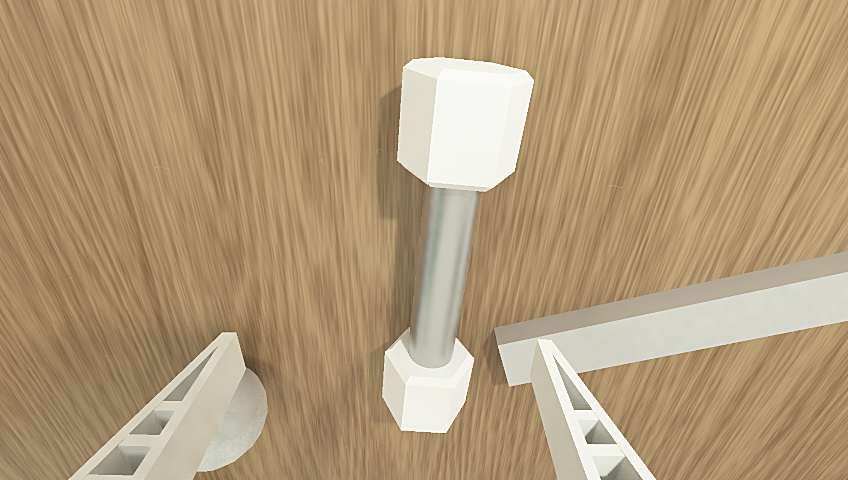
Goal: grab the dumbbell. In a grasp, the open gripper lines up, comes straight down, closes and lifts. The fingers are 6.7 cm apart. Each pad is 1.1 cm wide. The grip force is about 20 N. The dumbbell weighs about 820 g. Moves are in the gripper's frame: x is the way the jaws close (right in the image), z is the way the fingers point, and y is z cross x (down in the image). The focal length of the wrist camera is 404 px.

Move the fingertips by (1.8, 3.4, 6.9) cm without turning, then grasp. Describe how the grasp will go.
The fingers miss it, and close on air.

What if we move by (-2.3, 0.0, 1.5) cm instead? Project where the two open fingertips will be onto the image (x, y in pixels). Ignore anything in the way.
(178, 306) and (434, 312)

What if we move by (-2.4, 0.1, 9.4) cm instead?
(273, 192) and (428, 196)

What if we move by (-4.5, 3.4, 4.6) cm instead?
(186, 324) and (369, 328)

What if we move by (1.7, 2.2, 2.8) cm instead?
(343, 339) and (554, 343)
